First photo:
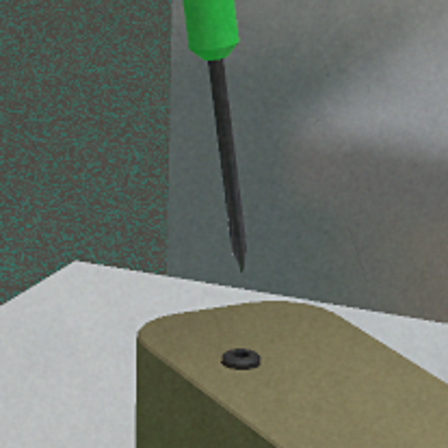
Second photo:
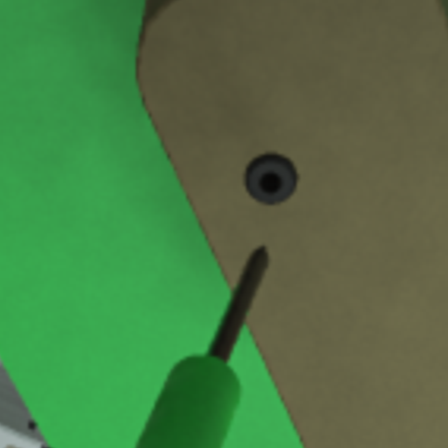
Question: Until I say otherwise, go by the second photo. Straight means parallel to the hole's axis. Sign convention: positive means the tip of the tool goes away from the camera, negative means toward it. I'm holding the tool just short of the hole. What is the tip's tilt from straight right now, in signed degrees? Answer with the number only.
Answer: 5
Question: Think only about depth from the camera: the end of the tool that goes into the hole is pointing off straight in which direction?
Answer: Away from the camera
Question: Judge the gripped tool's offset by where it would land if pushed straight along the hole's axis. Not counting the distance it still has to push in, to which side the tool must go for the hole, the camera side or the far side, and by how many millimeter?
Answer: To the camera side, 0.7 mm.
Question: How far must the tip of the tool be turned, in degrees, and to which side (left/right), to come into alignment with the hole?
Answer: 9 degrees, left
